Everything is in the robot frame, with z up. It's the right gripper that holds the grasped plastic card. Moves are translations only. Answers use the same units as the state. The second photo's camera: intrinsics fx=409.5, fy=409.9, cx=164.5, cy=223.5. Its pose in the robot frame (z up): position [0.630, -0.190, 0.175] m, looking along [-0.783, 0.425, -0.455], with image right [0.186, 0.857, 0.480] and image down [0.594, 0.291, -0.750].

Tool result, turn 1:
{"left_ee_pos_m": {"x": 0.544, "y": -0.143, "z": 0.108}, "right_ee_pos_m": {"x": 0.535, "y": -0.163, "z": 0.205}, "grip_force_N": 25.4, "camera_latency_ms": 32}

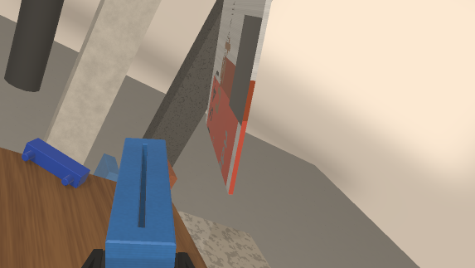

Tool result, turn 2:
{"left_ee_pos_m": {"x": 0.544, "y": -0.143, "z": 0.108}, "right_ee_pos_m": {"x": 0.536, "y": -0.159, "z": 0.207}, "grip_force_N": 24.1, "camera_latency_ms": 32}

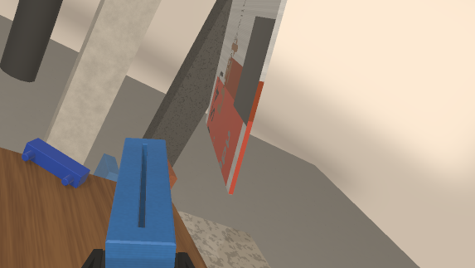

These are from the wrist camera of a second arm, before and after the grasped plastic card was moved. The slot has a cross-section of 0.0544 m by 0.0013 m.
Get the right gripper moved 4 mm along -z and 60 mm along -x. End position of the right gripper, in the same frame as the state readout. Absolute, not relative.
{"x": 0.476, "y": -0.159, "z": 0.203}
